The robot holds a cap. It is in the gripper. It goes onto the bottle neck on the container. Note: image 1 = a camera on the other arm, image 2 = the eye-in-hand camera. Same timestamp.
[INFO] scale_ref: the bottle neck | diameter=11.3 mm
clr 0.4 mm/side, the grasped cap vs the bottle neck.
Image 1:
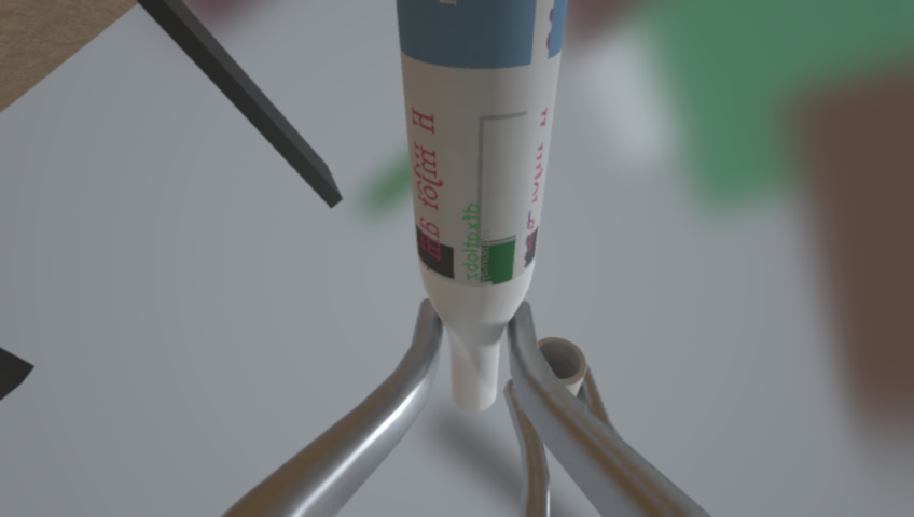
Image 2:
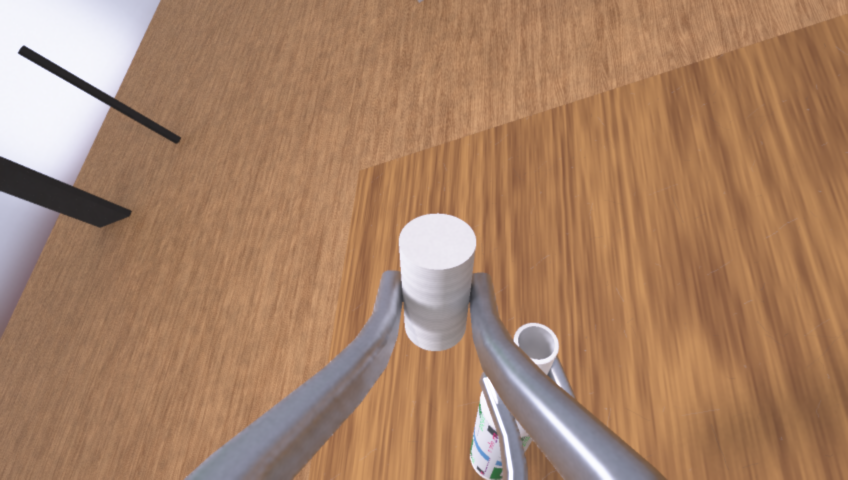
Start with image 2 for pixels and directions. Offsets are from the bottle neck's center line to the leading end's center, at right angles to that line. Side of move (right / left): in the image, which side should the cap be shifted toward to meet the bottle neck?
Right
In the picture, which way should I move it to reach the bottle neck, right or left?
right
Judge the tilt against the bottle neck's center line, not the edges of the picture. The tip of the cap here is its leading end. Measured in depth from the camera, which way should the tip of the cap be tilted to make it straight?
Away from the camera
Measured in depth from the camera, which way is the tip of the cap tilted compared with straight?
Toward the camera
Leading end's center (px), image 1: (558, 359)
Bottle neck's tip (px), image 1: (473, 392)
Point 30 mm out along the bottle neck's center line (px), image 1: (472, 453)
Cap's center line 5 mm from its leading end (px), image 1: (554, 370)
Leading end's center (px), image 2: (435, 324)
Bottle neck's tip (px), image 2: (536, 342)
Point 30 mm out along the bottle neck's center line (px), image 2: (561, 275)
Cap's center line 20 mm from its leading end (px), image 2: (436, 275)
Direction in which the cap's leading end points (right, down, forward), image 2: [0.00, 0.68, 0.73]
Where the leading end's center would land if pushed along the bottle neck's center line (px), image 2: (435, 327)
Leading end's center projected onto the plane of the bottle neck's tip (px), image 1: (558, 356)
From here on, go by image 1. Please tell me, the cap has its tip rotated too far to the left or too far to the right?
Too far to the right.
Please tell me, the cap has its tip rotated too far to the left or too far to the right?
Too far to the right.
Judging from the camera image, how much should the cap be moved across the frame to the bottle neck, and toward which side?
20.6 mm toward the left
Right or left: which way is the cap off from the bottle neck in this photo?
It's off to the right.
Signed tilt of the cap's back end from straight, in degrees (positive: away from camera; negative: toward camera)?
+3.5°
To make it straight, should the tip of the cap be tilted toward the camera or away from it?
The tip should be tilted 3.5° away from the camera.
